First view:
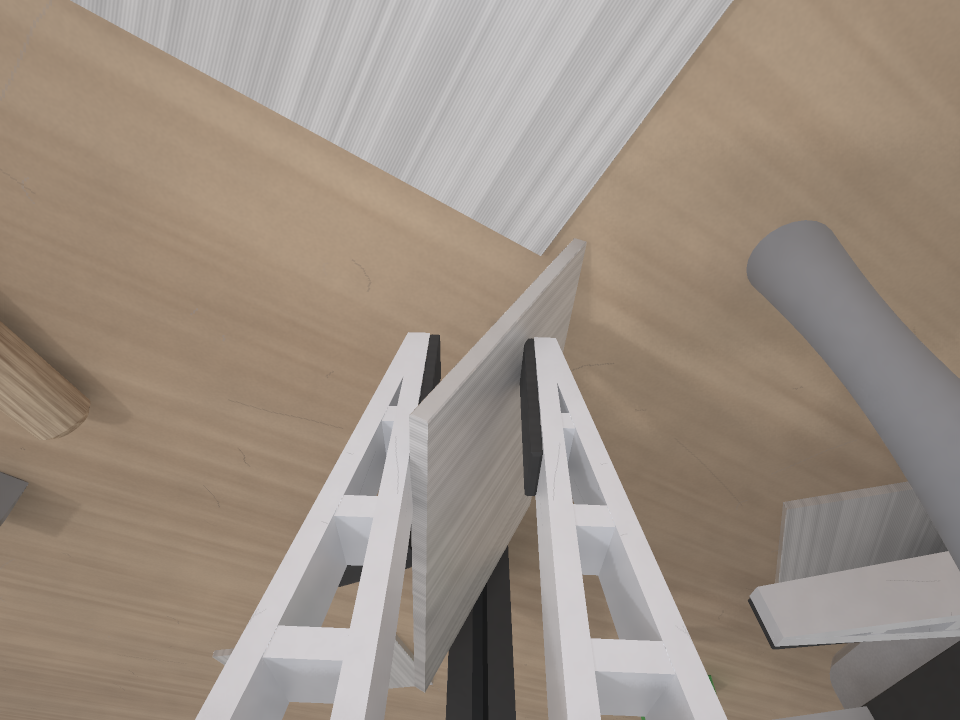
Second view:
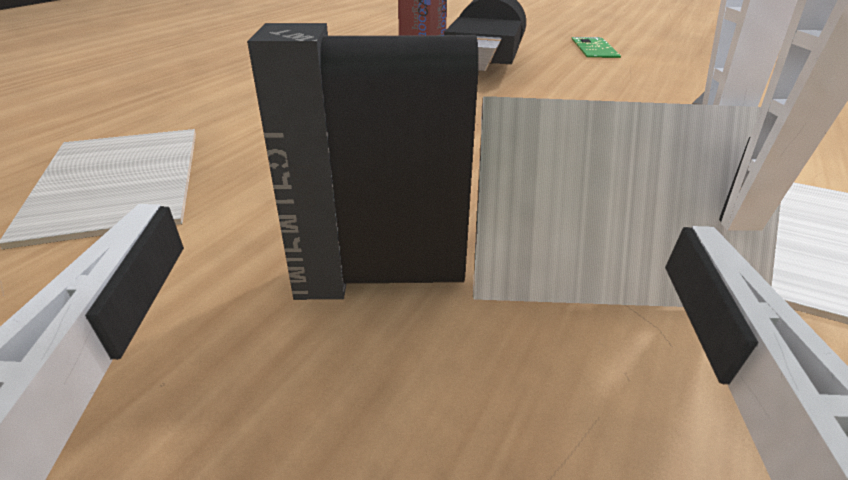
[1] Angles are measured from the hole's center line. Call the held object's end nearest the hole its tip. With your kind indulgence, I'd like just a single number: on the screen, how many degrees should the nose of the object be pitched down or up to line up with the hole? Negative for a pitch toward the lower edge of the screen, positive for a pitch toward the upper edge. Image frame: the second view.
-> -3°
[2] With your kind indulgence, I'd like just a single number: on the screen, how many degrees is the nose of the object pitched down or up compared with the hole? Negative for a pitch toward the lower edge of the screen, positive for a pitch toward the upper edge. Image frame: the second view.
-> +3°
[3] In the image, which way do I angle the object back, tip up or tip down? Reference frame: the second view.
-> Tip down
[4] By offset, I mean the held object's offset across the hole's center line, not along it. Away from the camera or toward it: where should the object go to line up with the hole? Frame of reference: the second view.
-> Toward it
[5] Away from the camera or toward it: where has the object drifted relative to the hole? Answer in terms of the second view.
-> Away from it
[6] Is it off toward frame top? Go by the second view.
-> No
